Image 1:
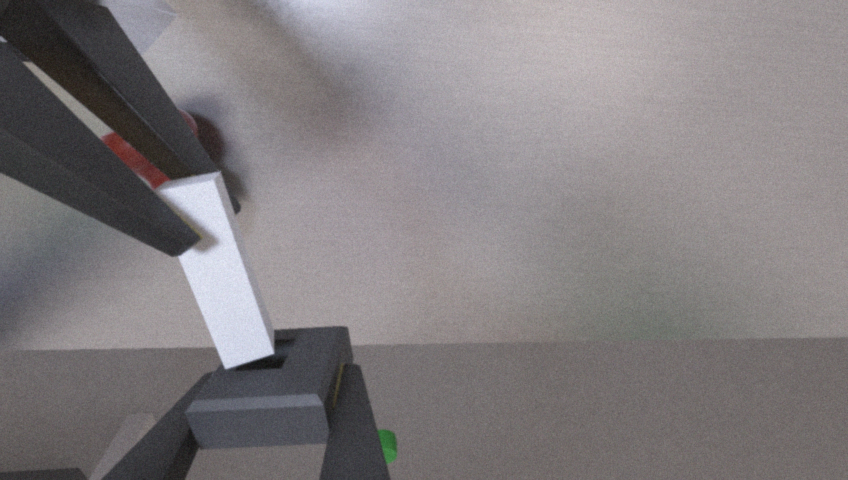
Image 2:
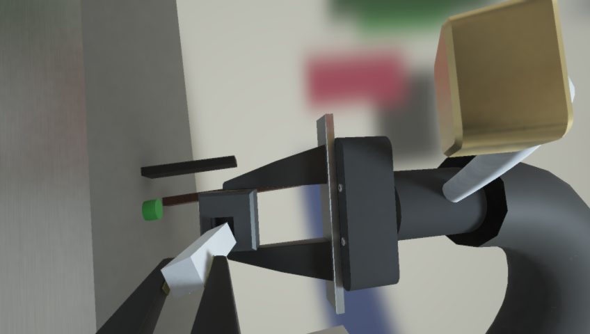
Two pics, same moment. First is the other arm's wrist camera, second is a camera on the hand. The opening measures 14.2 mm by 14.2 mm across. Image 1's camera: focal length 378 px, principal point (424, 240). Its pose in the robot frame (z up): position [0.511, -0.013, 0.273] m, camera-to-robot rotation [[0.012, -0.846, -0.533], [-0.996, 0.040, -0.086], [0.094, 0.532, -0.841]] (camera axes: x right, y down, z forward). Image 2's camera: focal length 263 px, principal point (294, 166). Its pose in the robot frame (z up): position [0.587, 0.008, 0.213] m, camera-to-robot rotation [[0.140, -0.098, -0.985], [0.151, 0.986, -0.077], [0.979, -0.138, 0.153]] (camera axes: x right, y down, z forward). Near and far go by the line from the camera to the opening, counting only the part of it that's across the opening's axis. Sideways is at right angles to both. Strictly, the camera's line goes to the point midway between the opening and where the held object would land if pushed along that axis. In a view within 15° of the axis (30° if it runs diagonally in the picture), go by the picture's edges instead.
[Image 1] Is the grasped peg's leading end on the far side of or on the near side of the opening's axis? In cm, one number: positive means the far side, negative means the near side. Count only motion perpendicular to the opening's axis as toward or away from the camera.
0.23
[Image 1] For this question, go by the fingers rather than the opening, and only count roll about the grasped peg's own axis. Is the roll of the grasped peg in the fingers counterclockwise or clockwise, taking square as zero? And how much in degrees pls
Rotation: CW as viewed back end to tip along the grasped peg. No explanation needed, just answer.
counterclockwise, 21 deg
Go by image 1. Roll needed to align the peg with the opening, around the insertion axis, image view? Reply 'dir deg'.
cw 21
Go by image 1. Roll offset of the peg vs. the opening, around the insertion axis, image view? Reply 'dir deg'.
ccw 21
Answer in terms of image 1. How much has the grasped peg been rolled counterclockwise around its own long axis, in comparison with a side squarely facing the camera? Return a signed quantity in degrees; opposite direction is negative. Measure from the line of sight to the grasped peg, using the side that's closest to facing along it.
-12
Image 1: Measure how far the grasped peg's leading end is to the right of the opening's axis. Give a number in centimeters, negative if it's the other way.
-0.37
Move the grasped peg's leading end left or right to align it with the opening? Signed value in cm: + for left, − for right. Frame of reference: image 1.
-0.37
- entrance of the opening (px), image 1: (266, 353)
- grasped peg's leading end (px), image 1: (251, 348)
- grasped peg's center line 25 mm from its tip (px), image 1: (224, 276)
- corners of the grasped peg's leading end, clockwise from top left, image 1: (230, 343), (273, 329), (274, 353), (225, 369)
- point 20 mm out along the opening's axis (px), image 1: (251, 298)
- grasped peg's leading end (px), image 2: (221, 236)
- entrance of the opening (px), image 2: (222, 228)
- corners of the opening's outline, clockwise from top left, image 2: (210, 217), (233, 216), (234, 239), (211, 240)
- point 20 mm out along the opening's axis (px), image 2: (211, 237)
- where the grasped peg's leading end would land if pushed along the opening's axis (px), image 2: (222, 235)
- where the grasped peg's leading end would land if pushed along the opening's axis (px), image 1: (253, 354)
